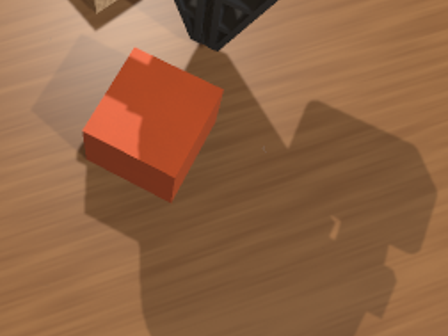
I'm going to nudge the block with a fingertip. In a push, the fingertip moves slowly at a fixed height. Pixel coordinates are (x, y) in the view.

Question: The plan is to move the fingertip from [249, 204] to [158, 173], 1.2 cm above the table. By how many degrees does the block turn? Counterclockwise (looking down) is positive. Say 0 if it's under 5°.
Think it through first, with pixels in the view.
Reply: In the view, it goes mostly left.
The center of mass is at [152, 125].
The push's line passes below the center of mass.
Pushing left, below the center of mass, turns it clockwise.
Answer: -26
